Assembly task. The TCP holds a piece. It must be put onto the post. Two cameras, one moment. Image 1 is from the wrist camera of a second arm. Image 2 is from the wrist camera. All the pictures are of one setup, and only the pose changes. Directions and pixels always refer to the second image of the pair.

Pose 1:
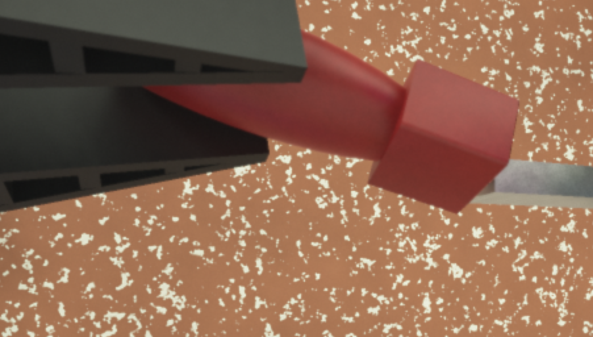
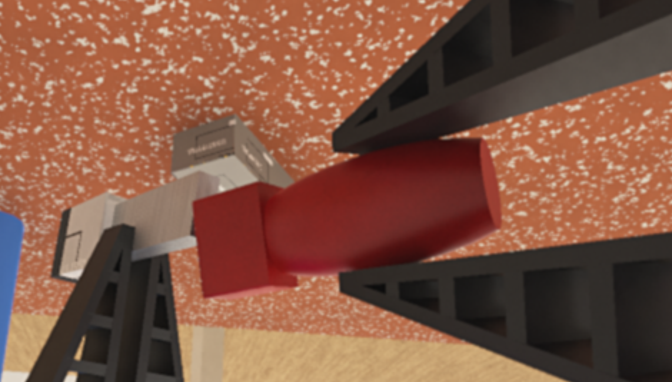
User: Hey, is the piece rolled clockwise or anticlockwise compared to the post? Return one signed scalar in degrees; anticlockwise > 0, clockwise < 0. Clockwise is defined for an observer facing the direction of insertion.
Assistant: 14
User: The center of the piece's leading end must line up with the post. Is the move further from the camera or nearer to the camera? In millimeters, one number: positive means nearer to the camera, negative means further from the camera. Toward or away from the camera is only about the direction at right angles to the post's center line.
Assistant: -4
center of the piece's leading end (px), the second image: [212, 251]
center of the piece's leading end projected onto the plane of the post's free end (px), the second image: [204, 253]

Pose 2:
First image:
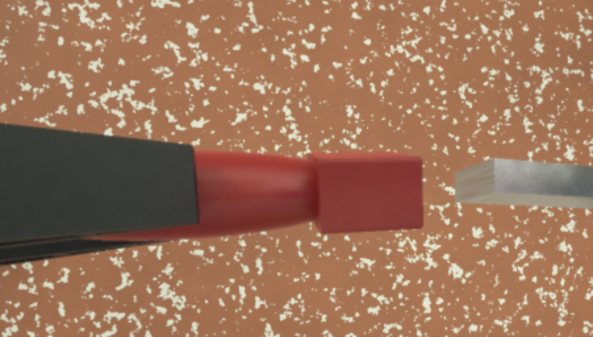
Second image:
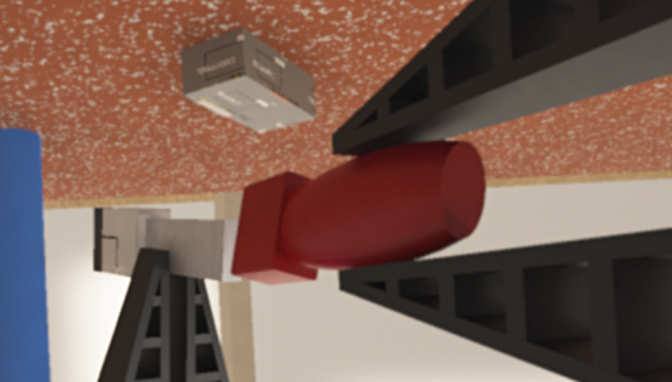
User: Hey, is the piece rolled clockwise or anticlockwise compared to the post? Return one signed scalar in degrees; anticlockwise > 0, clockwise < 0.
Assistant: -14
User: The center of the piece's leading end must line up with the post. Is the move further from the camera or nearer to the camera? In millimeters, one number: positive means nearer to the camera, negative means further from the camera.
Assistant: -1
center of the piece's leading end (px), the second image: [257, 235]
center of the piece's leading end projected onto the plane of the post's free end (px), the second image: [230, 234]
